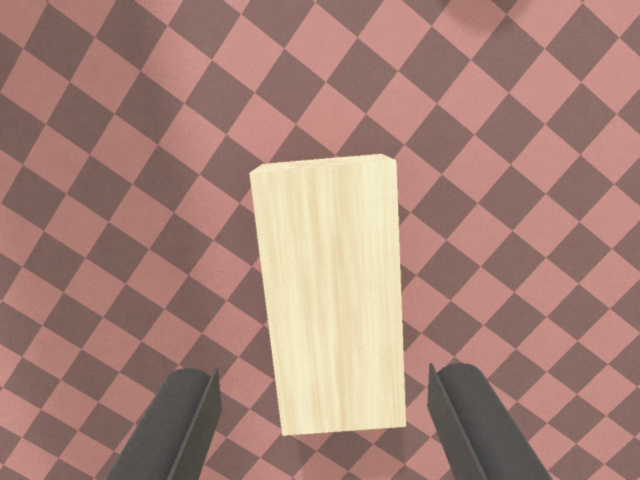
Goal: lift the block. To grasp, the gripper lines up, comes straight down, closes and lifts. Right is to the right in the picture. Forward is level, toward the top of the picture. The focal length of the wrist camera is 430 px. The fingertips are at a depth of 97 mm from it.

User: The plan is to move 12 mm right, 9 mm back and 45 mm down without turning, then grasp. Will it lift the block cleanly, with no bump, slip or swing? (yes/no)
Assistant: no

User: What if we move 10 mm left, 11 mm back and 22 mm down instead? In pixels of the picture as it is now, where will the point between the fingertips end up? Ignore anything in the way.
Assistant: (286, 376)

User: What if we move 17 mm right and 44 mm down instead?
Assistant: (375, 307)

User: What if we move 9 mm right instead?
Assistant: (362, 386)

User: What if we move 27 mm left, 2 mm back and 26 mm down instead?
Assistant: (229, 341)

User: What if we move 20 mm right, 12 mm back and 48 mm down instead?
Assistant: (381, 334)
